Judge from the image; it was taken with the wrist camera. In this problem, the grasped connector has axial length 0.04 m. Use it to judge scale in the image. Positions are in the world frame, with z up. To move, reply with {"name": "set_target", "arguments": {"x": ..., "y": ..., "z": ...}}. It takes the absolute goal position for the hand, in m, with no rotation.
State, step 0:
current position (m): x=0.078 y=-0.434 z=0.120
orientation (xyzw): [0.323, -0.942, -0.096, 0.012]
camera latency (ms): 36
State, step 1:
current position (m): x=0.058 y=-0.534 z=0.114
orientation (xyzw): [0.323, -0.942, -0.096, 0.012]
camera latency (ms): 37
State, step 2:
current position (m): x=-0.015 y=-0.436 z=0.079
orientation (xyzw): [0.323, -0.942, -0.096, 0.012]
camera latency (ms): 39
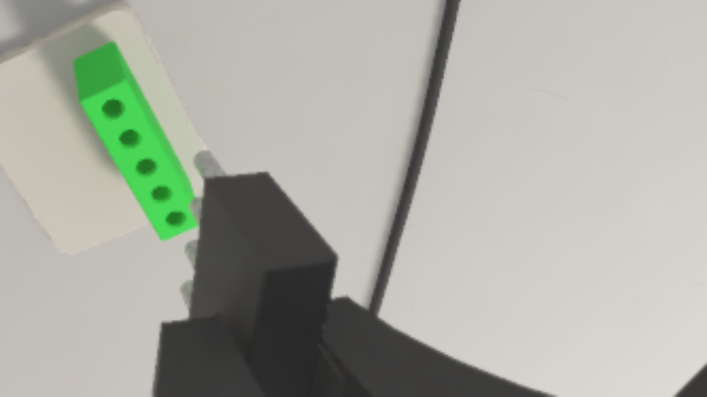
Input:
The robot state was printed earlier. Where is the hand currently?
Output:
x=-0.015 y=-0.436 z=0.079

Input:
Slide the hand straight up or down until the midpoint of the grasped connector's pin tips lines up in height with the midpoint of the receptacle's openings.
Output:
{"name": "set_target", "arguments": {"x": -0.015, "y": -0.436, "z": 0.047}}

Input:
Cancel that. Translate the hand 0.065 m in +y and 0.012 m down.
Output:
{"name": "set_target", "arguments": {"x": -0.015, "y": -0.371, "z": 0.067}}
